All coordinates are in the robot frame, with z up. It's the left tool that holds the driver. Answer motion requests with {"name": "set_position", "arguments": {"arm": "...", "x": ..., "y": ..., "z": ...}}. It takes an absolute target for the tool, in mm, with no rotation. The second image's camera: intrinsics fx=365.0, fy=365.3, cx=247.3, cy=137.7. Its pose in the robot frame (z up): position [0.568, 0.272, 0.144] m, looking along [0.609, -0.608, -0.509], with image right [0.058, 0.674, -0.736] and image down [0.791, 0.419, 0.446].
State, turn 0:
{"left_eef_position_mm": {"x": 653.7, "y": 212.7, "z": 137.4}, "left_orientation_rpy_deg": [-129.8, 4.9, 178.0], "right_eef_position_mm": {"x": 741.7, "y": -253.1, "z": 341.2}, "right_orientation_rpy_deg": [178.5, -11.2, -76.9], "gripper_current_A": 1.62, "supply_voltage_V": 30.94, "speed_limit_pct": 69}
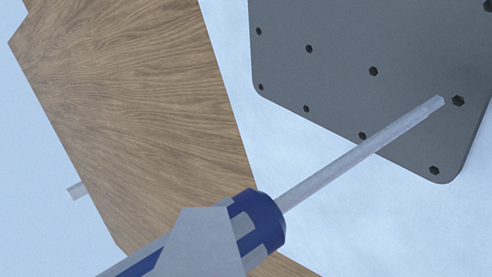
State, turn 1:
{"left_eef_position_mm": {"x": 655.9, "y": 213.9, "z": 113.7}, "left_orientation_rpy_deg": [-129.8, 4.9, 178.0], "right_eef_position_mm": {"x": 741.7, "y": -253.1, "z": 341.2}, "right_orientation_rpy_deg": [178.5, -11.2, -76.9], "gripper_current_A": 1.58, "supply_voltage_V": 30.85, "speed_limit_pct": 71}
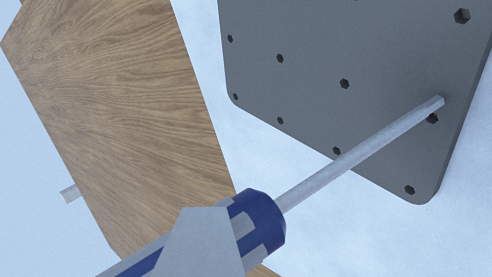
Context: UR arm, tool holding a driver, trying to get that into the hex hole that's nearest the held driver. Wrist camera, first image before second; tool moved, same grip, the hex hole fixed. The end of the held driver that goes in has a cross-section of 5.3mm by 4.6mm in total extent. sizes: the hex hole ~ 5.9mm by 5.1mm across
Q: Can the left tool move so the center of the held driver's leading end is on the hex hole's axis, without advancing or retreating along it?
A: {"name": "set_position", "arguments": {"arm": "left", "x": 666.6, "y": 212.0, "z": 113.7}}
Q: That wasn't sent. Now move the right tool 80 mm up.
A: {"name": "set_position", "arguments": {"arm": "right", "x": 741.7, "y": -253.1, "z": 421.2}}
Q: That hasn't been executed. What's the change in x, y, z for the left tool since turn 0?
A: {"x": 2.2, "y": 1.2, "z": -23.7}
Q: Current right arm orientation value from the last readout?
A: [178.5, -11.2, -76.9]
